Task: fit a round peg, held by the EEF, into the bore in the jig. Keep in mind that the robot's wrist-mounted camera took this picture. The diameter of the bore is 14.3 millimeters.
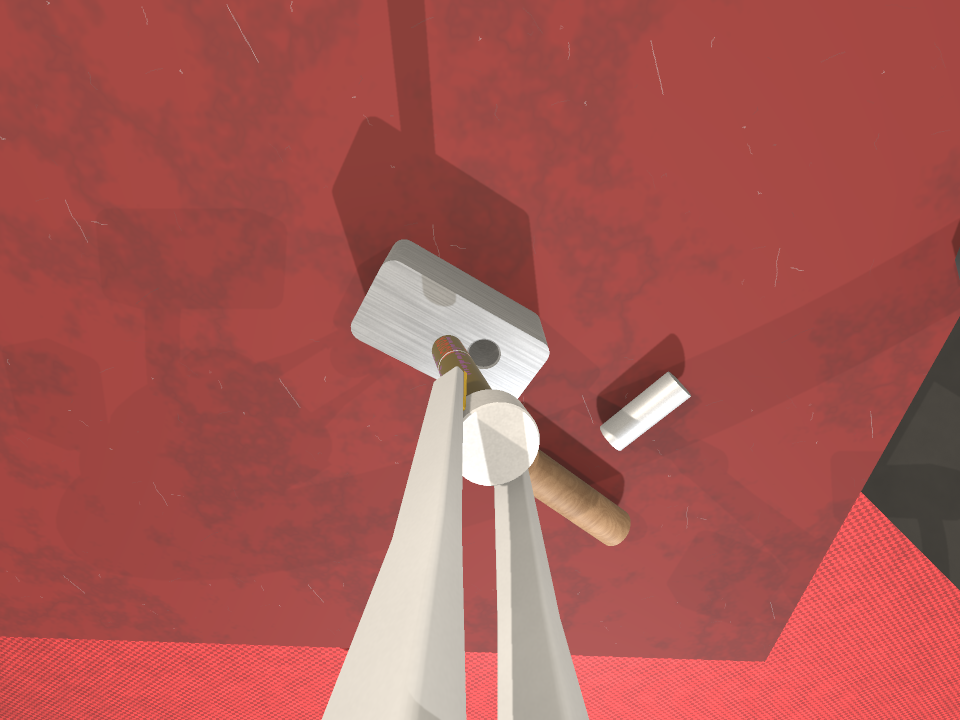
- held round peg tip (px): [447, 350]
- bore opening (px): [483, 354]
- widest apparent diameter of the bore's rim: 30 px
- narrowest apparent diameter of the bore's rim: 27 px
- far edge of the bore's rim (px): [483, 367]
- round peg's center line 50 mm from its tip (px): [467, 389]
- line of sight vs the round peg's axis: 17 deg
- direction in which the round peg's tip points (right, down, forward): [-0.20, -0.28, 0.94]
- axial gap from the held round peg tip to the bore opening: 14.0 mm
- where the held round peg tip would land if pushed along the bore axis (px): [449, 336]
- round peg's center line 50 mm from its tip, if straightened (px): [440, 415]

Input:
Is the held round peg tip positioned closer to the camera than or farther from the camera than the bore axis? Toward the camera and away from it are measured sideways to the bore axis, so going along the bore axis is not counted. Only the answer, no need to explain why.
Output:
closer

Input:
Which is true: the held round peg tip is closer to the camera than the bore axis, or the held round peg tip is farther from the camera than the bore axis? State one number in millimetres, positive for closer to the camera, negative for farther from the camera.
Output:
8.2

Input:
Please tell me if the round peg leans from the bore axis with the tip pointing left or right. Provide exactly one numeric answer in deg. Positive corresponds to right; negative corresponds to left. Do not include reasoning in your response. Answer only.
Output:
-10

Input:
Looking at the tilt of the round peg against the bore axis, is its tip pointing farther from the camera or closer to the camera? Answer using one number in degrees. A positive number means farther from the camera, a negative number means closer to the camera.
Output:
11

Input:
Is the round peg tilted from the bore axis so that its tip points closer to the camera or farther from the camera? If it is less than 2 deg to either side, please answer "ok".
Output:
farther
